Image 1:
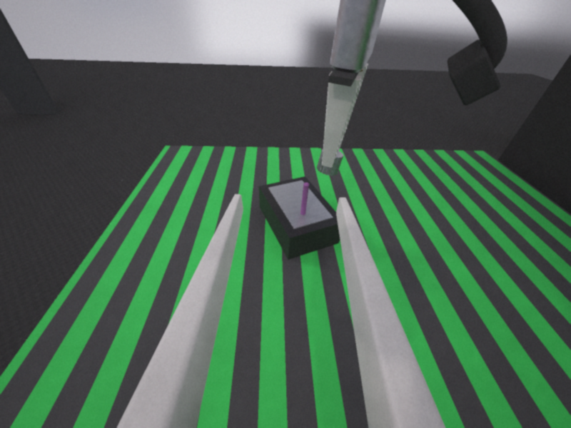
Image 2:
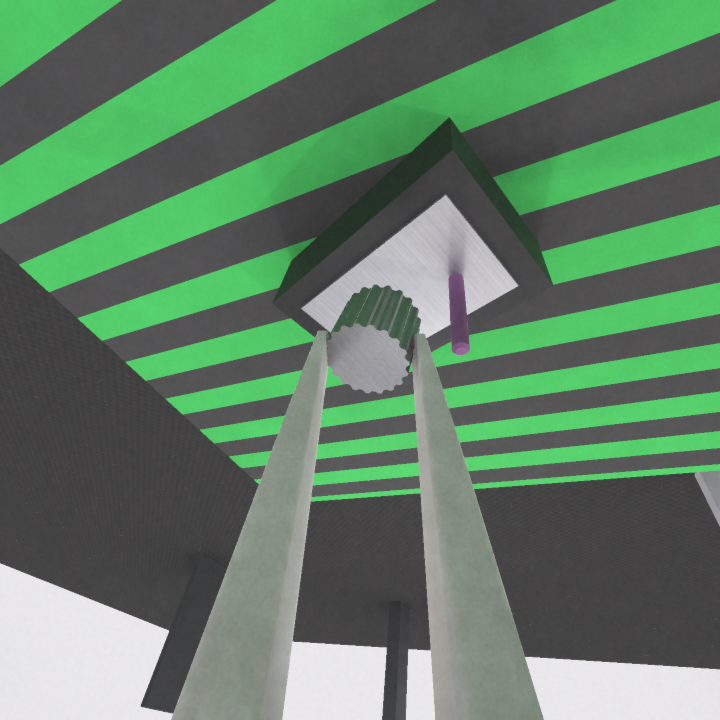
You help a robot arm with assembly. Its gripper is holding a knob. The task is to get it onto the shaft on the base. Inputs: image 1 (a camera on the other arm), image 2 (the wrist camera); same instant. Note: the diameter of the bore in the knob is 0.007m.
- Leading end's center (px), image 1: (326, 170)
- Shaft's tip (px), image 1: (306, 183)
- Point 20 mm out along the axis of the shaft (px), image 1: (308, 168)
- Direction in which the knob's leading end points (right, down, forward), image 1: [-0.18, 0.79, 0.59]
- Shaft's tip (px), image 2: (460, 351)
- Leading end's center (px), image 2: (382, 319)
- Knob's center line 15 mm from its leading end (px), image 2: (372, 344)
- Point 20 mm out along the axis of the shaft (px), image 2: (463, 392)
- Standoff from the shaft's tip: 5.1 mm
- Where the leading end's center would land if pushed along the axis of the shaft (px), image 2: (383, 309)
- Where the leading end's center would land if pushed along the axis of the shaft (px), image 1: (326, 173)
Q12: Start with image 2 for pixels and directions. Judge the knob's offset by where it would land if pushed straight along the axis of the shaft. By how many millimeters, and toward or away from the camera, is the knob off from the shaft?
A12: 19.2 mm toward the camera.
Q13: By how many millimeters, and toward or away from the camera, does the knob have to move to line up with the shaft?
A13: 19.2 mm away from the camera.
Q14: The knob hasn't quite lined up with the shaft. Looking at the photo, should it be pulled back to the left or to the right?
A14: It should be pulled back to the right.
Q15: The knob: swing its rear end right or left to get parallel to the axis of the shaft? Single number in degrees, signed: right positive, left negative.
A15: 7
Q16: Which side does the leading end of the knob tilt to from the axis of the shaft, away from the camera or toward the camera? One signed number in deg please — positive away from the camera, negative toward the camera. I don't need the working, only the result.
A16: 7
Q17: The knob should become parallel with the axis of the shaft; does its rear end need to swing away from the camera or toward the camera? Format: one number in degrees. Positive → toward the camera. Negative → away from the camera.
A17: -7
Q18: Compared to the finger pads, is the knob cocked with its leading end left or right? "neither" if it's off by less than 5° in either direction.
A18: Right
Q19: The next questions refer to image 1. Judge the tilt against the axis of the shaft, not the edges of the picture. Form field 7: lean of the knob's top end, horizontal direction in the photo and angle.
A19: Right, 8°
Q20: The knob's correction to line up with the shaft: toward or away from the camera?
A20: Toward
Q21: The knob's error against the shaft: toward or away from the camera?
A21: Away
